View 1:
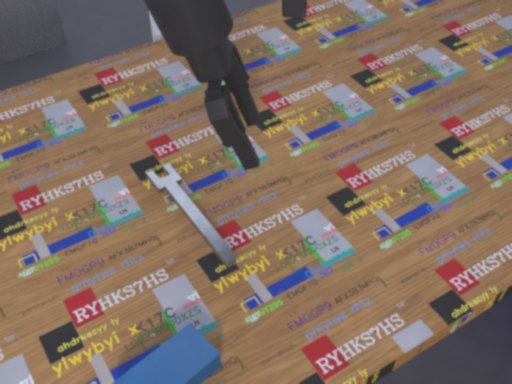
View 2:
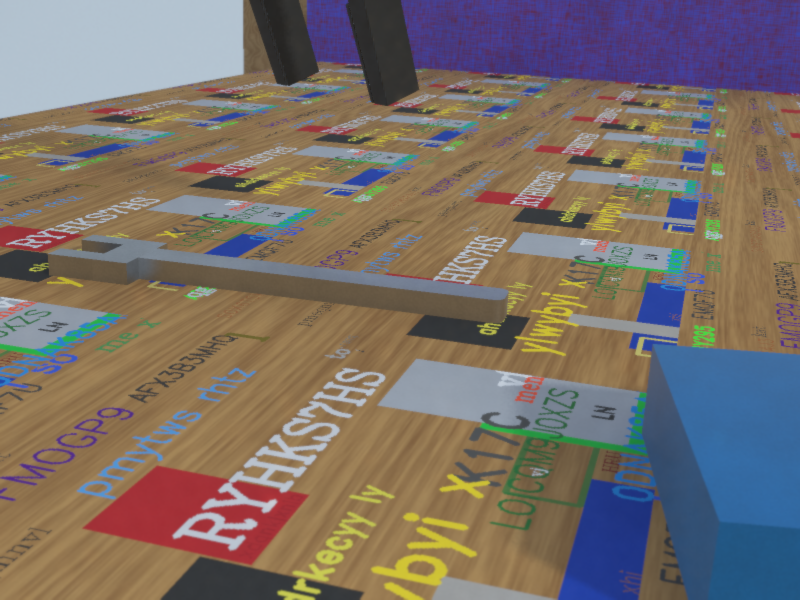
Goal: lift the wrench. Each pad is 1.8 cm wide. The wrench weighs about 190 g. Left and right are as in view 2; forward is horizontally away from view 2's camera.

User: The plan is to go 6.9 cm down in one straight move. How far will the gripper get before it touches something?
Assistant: About 6.4 cm
